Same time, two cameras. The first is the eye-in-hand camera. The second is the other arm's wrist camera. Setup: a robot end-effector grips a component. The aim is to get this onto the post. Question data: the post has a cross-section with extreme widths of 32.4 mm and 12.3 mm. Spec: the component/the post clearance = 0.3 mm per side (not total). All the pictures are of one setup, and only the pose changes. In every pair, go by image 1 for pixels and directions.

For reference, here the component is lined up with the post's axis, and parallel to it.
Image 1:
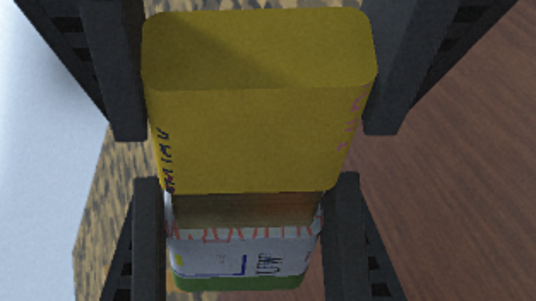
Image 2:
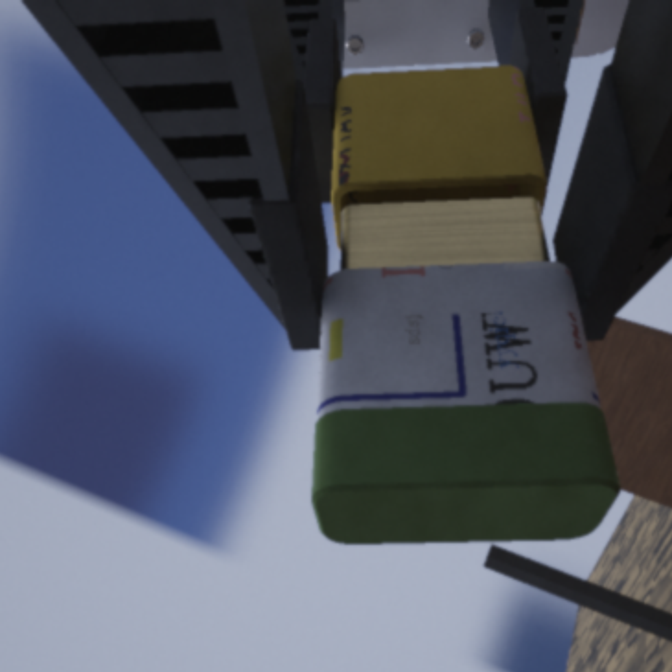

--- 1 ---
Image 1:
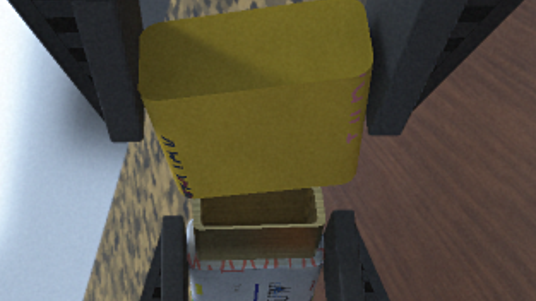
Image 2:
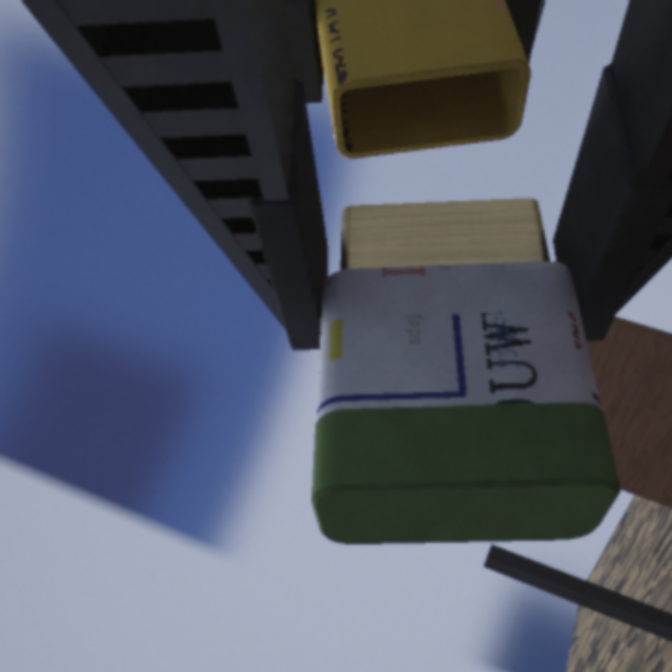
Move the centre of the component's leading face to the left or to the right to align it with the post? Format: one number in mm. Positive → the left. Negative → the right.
0
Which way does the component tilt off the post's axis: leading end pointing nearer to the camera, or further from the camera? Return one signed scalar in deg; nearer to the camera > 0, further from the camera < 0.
-6
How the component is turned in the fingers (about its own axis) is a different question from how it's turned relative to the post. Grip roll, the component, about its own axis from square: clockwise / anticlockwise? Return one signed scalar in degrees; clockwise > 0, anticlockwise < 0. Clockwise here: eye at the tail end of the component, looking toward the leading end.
0
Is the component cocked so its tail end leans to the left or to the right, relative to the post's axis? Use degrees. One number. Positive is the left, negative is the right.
6
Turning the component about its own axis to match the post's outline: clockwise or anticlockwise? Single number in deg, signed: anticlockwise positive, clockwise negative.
0
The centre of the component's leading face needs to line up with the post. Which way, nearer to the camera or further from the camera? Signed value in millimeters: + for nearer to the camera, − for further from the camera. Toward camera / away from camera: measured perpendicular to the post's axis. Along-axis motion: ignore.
-5

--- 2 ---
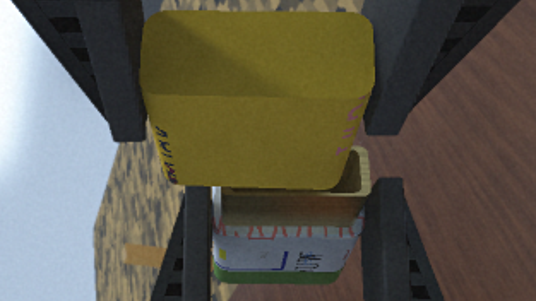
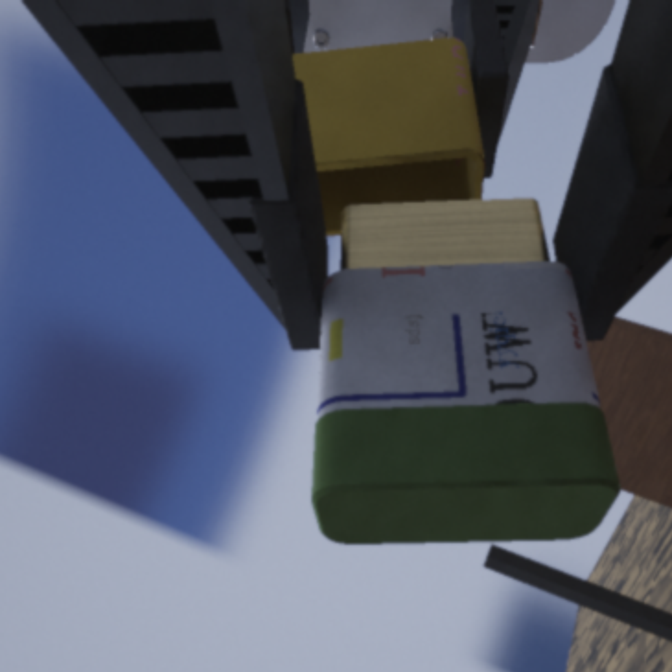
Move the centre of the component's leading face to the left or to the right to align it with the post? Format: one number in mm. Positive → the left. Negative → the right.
-10
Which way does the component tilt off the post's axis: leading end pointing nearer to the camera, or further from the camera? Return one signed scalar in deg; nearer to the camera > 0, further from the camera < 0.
-3
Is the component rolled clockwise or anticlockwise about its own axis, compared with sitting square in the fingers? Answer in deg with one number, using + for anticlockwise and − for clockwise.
-5
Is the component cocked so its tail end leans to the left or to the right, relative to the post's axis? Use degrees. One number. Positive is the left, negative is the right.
1
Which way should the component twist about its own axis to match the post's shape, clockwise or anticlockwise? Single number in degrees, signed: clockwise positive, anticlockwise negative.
-2
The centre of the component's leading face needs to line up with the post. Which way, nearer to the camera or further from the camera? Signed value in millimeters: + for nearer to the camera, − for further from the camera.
-2

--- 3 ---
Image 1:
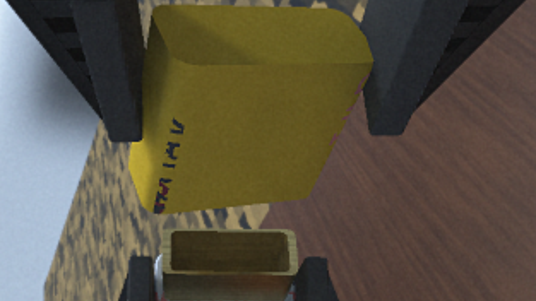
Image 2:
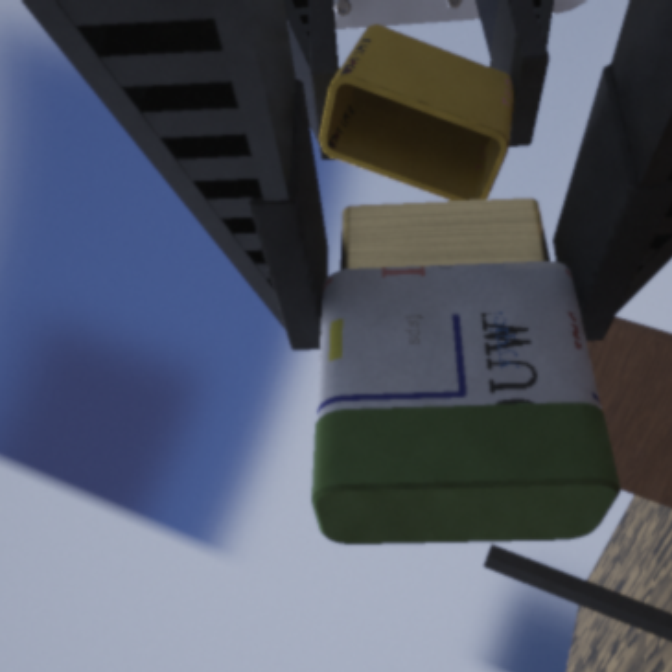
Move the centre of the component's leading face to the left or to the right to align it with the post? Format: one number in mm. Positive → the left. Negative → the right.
-4
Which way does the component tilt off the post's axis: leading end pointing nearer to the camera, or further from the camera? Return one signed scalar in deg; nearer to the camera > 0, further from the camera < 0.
13
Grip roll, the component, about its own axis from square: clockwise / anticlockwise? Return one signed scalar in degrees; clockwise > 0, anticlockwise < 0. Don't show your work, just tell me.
-18
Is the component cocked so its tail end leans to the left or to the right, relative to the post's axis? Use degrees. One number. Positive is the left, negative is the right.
-8
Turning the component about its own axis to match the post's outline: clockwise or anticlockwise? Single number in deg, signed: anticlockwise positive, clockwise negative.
-17
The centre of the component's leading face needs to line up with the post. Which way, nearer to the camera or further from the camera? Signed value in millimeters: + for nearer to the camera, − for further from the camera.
2
